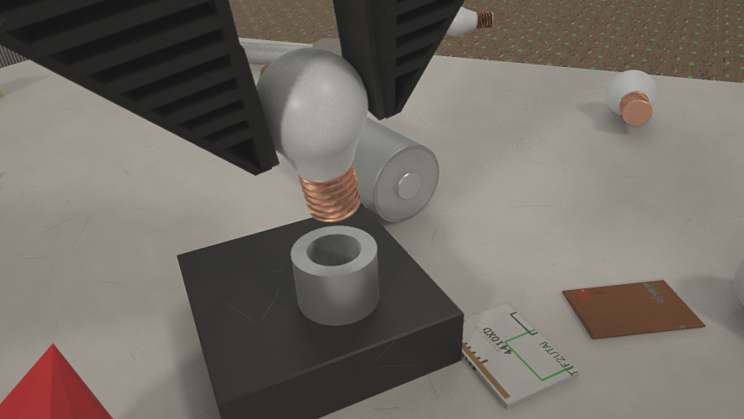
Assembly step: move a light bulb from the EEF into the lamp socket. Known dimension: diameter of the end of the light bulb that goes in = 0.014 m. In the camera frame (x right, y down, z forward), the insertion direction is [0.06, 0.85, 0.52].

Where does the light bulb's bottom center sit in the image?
(334, 204)
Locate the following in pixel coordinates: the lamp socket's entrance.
(333, 249)
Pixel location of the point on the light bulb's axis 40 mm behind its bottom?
(301, 63)
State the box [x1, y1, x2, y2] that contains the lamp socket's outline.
[306, 234, 361, 266]
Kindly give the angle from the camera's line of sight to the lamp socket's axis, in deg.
54.8 deg
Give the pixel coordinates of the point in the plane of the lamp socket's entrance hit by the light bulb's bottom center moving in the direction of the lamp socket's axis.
(338, 249)
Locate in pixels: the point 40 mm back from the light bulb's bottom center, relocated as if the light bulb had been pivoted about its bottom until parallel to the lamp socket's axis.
(319, 46)
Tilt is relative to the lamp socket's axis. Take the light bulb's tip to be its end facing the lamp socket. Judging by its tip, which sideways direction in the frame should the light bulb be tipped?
Left
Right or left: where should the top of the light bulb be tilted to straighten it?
right
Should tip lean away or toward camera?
toward
